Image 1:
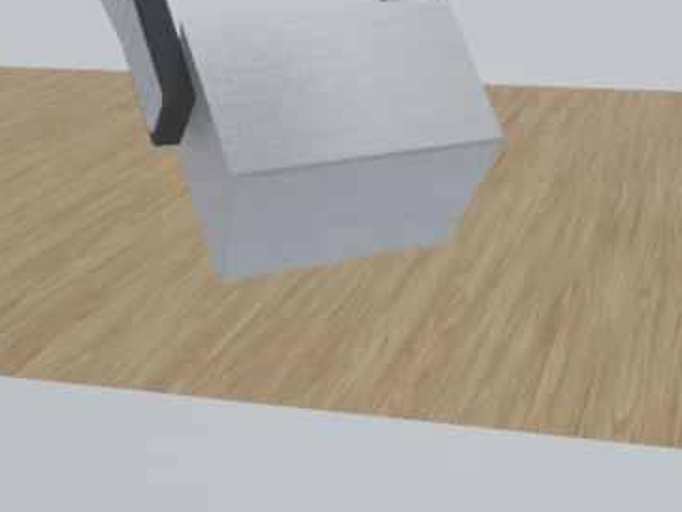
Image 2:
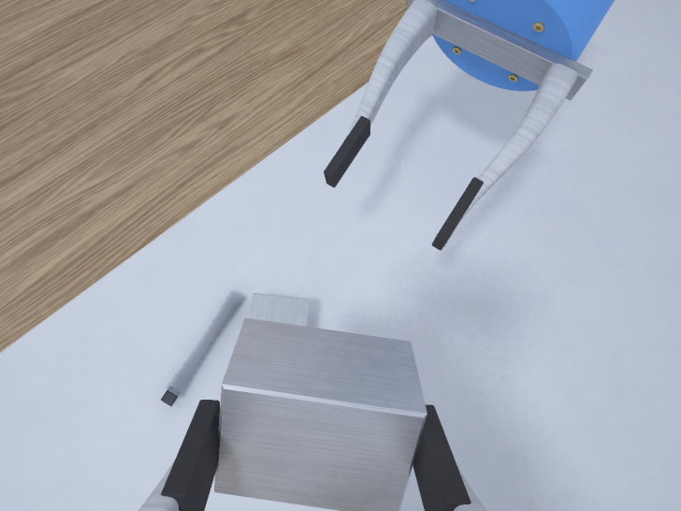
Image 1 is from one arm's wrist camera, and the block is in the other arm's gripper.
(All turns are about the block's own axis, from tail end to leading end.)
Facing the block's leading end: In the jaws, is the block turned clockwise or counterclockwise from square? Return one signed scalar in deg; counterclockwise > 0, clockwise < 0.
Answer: 7
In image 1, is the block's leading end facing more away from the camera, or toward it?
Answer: Toward
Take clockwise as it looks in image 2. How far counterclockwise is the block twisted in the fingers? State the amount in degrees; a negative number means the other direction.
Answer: -7
